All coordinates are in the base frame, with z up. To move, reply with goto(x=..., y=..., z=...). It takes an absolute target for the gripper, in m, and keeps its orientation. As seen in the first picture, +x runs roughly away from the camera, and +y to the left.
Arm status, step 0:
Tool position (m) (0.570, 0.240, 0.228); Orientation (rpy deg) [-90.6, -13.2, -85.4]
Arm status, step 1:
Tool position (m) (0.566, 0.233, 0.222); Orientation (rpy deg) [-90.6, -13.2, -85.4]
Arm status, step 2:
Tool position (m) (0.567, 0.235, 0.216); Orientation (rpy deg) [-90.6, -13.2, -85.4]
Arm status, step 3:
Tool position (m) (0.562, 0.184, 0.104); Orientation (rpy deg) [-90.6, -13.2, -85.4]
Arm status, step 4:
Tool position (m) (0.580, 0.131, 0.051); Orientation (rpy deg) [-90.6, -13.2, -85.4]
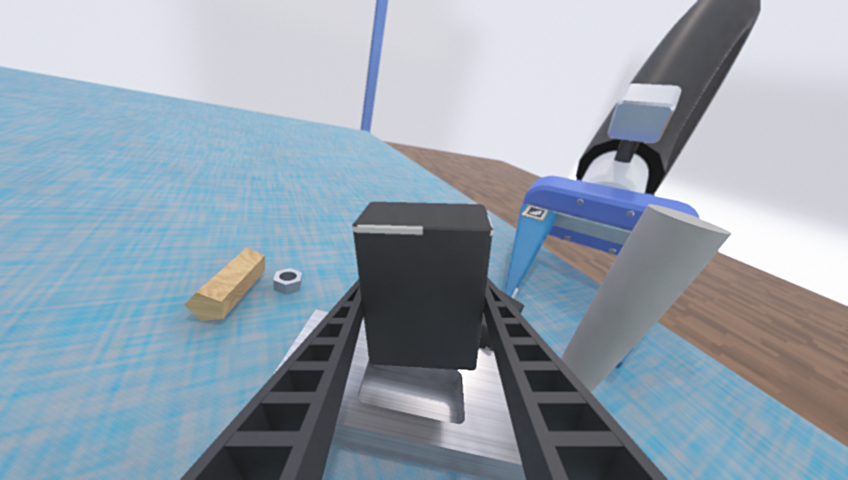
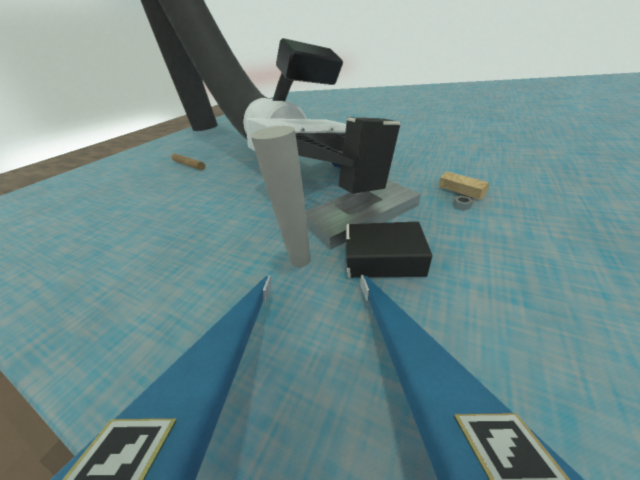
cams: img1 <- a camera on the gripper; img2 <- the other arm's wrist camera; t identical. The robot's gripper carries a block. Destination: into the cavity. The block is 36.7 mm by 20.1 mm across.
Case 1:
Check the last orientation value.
[-90.6, -13.2, -85.4]
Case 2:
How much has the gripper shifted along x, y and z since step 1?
(0.014, -0.102, -0.171)
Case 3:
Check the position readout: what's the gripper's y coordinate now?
0.131
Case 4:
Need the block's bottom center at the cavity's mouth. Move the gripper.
goto(x=0.576, y=0.131, z=0.035)
